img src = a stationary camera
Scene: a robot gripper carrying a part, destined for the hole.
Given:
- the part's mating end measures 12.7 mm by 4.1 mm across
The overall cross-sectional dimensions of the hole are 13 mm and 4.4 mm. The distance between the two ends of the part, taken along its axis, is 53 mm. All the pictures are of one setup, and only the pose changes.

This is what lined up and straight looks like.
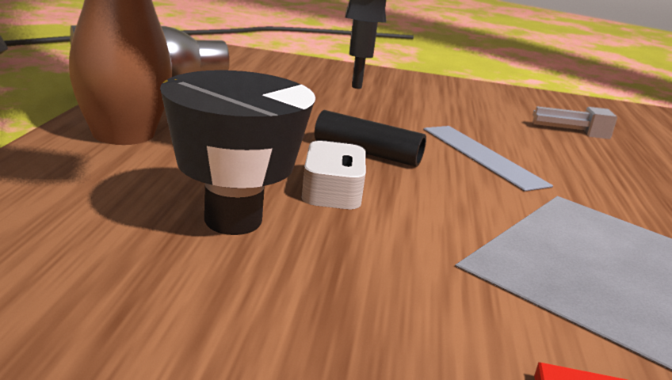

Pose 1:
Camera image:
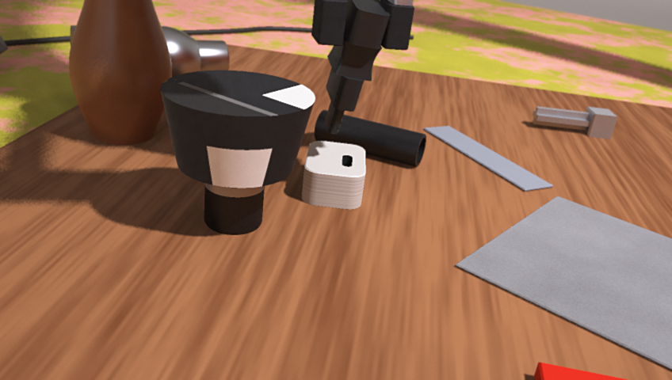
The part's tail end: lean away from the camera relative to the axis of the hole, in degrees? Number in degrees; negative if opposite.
-6

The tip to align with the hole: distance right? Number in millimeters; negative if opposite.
8

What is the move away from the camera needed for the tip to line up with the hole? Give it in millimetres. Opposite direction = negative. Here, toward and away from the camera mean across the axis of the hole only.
-4

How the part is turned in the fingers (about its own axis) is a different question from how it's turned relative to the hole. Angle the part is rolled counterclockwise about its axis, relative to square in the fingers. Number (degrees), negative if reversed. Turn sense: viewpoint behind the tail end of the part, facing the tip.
-1
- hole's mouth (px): (347, 160)

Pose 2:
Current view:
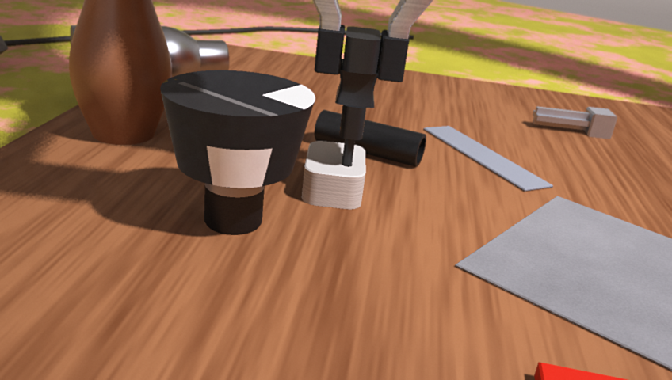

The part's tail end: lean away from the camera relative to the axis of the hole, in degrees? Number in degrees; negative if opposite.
0

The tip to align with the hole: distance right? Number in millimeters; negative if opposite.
0

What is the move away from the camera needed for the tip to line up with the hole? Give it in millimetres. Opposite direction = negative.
0

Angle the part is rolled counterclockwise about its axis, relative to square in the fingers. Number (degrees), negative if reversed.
0
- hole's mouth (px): (347, 160)

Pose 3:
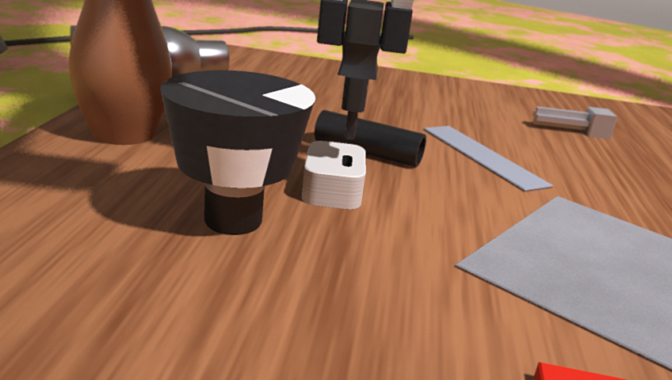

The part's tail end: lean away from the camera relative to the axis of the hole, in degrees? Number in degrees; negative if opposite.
0

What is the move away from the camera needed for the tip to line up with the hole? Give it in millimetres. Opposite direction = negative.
-4

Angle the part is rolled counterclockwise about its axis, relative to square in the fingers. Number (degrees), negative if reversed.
-3
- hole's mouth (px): (347, 160)

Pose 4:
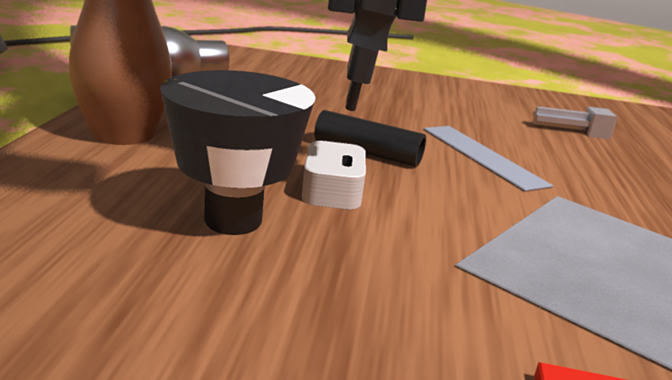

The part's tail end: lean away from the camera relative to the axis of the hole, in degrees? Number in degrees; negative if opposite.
-2

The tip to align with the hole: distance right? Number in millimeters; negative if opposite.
2

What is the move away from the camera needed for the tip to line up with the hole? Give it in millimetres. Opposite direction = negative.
1
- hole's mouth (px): (347, 160)

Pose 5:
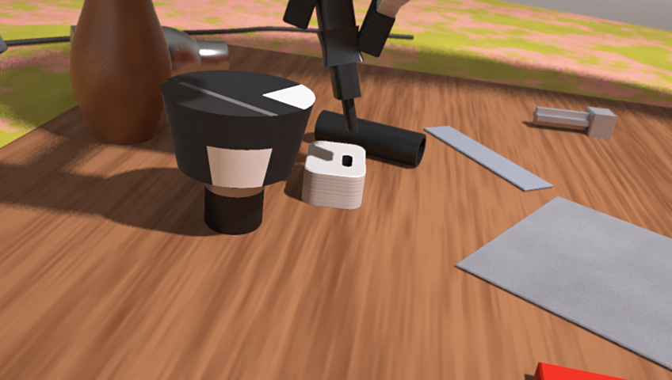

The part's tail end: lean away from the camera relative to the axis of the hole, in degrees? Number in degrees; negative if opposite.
11

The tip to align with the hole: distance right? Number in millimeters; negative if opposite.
0

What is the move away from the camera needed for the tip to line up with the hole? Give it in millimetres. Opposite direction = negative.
2

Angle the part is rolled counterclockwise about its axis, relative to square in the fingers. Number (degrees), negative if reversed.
3
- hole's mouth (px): (347, 160)

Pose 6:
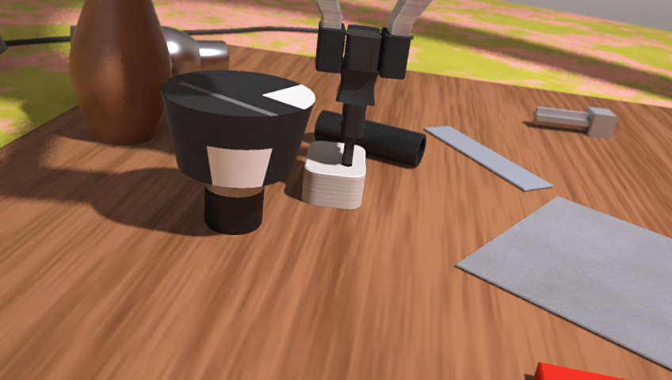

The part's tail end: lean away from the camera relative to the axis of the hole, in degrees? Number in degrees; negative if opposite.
0

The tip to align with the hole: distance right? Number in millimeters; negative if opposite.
0

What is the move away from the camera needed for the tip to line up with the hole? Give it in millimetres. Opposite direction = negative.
0

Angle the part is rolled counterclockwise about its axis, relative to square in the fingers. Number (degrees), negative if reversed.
-5
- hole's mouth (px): (347, 160)

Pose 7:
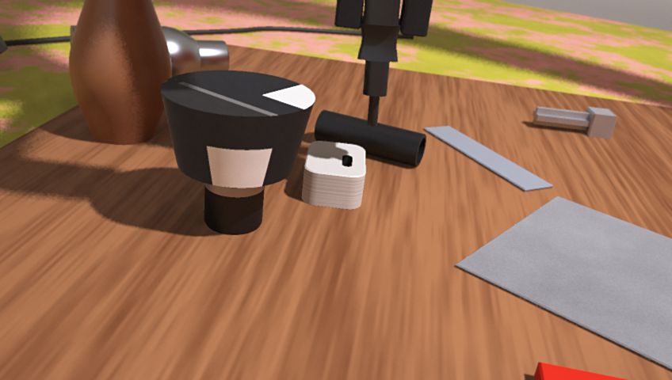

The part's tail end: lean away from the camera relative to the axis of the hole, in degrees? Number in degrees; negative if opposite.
1

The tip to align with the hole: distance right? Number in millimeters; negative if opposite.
-8

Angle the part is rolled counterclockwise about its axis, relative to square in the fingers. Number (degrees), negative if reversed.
-2
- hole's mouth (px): (347, 160)
